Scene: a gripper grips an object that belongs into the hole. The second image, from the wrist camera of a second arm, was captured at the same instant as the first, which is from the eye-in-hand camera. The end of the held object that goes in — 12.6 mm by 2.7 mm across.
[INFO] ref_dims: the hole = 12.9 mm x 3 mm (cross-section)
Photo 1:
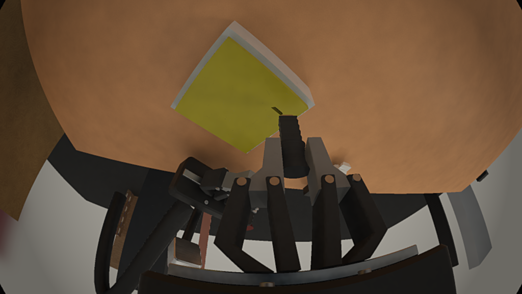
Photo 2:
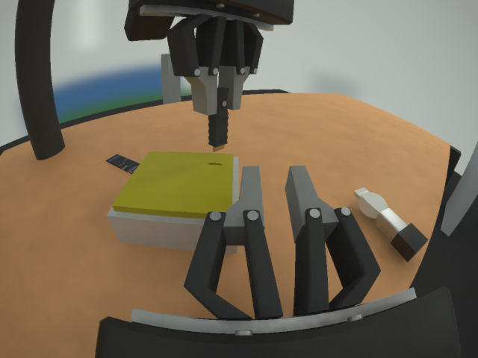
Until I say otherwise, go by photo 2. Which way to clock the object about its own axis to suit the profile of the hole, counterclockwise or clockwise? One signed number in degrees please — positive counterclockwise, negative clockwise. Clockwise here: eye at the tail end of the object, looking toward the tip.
-44.6
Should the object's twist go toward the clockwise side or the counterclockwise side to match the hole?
clockwise
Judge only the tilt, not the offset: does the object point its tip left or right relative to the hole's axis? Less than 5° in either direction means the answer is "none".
none
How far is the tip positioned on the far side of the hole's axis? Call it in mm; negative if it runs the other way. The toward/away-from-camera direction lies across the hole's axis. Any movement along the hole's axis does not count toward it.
6.4
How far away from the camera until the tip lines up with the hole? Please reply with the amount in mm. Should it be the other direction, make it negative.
-6.4
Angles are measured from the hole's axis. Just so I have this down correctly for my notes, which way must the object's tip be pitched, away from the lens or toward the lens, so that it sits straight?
Away
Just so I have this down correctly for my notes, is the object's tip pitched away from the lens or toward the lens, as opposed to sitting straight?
Toward
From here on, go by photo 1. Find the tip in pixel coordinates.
[286, 116]
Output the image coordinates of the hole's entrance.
[277, 111]
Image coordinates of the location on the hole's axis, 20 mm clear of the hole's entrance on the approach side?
[279, 127]
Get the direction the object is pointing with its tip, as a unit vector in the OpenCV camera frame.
[0.00, -0.73, 0.69]
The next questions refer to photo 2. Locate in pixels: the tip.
[217, 149]
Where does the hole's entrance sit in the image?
[214, 163]
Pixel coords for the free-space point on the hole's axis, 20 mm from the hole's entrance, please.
[214, 142]
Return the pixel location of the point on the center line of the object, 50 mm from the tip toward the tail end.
[218, 92]
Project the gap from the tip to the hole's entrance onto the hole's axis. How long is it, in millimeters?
10.3 mm
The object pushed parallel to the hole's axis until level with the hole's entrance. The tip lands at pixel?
[217, 160]
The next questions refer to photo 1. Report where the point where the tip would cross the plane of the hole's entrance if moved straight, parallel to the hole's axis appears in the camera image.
[285, 108]
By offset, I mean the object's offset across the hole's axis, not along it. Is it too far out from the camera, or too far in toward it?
Too far in toward the camera, 2.1 mm.
